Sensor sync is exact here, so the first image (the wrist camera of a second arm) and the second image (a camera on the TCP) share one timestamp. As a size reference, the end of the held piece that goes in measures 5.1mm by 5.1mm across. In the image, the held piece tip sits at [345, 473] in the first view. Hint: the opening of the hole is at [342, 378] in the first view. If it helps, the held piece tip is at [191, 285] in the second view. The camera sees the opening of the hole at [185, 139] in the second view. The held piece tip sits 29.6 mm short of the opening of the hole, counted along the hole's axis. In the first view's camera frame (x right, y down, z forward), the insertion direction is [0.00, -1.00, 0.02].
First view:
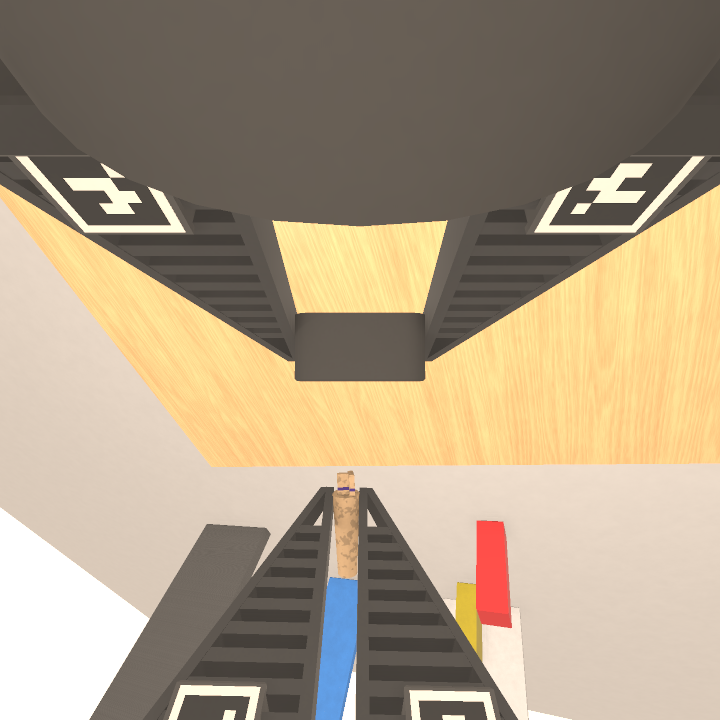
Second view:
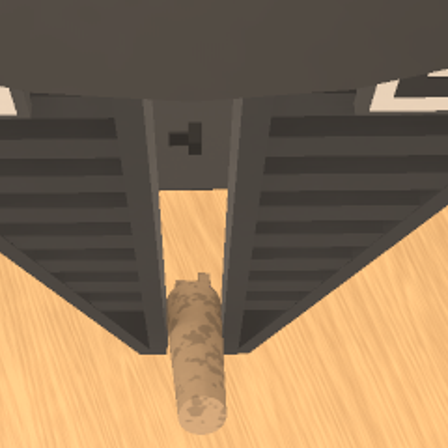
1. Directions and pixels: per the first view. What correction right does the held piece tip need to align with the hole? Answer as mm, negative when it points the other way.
-0.8

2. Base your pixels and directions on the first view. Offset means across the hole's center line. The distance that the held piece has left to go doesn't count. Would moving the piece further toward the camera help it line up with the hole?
Yes

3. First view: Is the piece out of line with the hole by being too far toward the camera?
No

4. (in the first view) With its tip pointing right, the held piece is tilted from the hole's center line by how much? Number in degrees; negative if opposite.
-1

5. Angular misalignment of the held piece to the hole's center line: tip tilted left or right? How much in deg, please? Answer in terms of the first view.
left, 1°
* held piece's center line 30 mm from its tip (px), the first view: [347, 570]
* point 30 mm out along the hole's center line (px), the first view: [342, 487]
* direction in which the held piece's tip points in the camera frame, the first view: [-0.02, -1.00, 0.02]
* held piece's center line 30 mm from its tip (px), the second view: [202, 413]
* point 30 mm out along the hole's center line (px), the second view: [188, 212]
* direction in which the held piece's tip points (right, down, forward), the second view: [-0.04, -0.60, 0.80]
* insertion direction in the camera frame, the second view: [-0.02, -0.60, 0.80]
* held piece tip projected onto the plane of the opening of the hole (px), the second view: [187, 204]
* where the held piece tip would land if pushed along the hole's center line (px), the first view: [345, 377]
